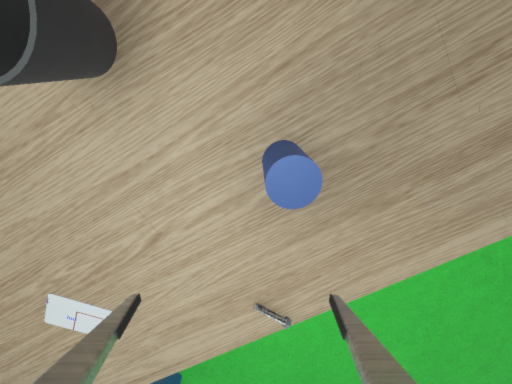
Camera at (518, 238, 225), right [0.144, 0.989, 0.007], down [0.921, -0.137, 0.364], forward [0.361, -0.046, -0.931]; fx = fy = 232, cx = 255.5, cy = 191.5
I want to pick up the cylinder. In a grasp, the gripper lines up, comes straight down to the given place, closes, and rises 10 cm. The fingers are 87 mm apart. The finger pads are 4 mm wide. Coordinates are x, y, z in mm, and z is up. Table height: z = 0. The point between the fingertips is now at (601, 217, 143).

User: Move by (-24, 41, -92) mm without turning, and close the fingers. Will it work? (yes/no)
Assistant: yes

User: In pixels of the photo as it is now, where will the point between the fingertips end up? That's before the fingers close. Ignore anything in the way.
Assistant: (290, 175)

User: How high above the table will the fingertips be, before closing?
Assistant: 51 mm
